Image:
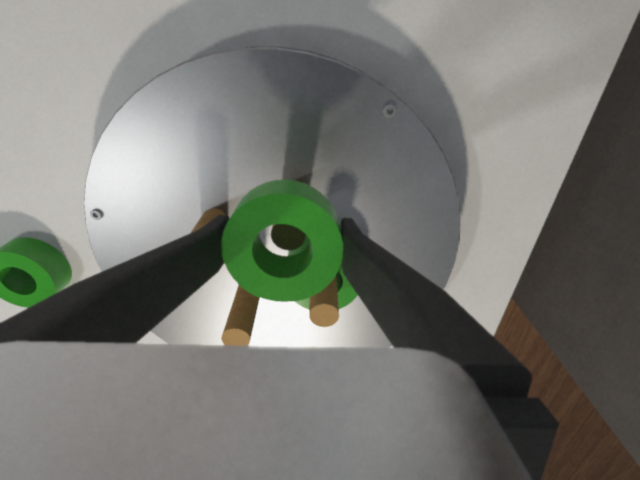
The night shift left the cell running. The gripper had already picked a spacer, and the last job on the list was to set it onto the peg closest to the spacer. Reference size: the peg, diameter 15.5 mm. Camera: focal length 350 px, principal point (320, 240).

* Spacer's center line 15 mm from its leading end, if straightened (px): (282, 250)

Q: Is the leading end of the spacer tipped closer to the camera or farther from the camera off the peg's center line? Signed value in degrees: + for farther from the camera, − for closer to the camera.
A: 5

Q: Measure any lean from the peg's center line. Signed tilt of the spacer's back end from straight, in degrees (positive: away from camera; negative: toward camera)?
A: -5°

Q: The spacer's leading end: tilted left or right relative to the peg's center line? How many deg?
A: 0°
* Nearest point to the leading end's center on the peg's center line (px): (287, 240)
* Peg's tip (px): (288, 235)
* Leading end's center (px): (285, 231)
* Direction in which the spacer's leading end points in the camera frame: [-0.02, -0.42, 0.91]
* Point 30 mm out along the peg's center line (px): (282, 275)
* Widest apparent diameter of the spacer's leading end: 108 px
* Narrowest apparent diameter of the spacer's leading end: 98 px

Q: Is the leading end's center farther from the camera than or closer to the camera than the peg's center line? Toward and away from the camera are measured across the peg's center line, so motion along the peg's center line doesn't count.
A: Closer

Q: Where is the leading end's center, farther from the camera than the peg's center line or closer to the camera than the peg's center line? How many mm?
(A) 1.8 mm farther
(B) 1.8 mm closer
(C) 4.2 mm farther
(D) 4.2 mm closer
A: D
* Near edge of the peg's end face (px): (290, 220)
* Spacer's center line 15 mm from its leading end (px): (283, 247)
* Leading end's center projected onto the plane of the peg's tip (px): (286, 226)
